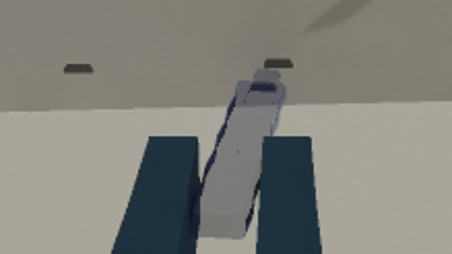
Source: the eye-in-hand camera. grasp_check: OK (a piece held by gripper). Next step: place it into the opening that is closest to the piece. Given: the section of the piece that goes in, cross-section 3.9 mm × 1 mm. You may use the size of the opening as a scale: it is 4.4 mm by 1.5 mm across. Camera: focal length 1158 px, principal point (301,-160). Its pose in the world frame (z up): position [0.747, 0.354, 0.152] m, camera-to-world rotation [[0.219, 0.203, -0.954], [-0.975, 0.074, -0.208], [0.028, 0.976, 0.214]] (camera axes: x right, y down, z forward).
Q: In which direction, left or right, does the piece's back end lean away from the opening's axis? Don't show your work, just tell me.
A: Left
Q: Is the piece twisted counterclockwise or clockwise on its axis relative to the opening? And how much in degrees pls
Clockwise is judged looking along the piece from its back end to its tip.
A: 1.6° clockwise
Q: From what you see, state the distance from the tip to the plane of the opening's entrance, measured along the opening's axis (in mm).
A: 1.7
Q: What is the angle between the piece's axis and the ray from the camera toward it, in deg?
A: 24.9
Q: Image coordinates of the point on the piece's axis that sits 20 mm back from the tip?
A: (246,136)
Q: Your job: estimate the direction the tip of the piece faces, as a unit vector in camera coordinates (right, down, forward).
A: [0.11, -0.21, 0.97]
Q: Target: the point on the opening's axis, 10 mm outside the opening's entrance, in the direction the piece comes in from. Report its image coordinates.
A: (276,92)
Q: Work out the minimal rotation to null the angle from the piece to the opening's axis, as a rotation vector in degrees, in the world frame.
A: [0, 0, -6]
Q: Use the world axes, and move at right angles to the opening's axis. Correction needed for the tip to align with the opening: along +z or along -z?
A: -z
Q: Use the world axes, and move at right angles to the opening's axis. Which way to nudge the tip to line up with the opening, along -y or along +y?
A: -y
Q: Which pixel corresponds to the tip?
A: (267,72)
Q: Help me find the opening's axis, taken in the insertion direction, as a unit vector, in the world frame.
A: [-0.98, -0.22, 0.00]
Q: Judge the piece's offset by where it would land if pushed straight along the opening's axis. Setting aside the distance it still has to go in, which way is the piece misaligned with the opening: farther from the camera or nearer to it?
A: Farther
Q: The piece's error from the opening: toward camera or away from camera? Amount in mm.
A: Away from camera, 0.8 mm.
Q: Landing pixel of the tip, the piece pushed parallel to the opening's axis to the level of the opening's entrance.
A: (267,67)
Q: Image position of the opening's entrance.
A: (277,63)
